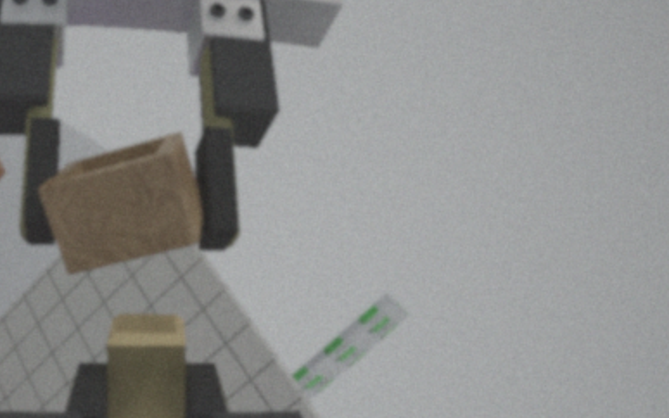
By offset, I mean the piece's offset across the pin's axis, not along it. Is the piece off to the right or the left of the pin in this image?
The left

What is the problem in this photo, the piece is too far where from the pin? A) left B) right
A

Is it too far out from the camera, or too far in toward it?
Too far out from the camera, 19.3 mm.

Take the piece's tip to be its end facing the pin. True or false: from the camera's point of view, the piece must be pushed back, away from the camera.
False

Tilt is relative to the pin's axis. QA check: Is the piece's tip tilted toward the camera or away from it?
The tip is tilted 4° away from the camera.

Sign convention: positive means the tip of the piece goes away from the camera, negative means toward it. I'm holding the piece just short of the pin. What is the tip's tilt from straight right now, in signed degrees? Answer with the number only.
4

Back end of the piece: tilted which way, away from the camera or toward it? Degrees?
Toward the camera, 4°

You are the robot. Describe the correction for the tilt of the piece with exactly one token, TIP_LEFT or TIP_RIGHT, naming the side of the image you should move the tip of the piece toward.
TIP_LEFT

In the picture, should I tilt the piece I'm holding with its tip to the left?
Yes
